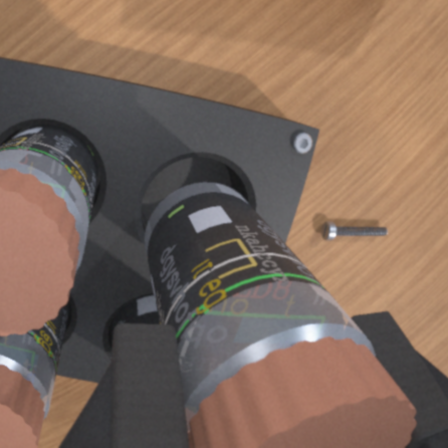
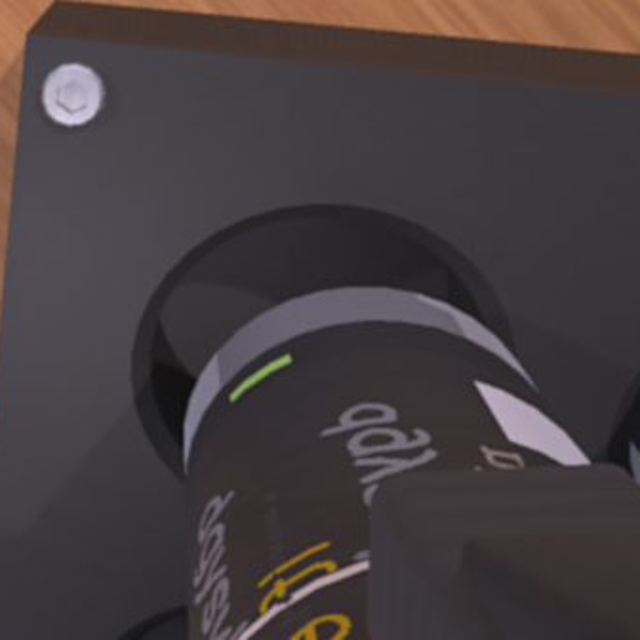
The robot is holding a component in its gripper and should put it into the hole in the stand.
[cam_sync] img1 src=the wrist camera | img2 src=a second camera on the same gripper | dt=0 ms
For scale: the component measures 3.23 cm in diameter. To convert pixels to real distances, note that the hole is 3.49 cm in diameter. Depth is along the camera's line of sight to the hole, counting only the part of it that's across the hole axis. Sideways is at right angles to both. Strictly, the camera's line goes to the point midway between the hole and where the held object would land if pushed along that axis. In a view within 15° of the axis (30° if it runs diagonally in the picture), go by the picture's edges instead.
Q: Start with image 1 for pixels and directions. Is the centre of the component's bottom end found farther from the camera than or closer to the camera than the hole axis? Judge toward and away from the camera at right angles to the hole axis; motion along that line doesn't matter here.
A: Farther
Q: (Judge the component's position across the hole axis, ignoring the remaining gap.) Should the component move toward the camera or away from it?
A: toward
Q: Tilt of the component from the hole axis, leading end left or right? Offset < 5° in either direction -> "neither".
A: neither
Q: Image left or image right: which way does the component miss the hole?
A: Image left
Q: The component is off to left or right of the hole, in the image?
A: Left
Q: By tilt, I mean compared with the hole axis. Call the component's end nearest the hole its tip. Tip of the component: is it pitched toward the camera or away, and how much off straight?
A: Toward, 2°
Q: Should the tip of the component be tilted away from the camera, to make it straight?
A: Yes
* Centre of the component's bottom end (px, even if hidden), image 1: (199, 233)
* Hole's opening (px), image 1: (197, 213)
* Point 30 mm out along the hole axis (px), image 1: (219, 255)
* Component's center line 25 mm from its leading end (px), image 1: (221, 276)
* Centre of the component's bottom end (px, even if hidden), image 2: (353, 435)
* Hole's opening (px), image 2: (316, 378)
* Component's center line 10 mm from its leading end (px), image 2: (370, 487)
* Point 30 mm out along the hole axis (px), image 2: (351, 539)
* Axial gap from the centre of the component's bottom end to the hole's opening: 11 mm
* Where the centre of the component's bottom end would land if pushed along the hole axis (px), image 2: (340, 386)
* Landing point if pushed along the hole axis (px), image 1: (193, 220)
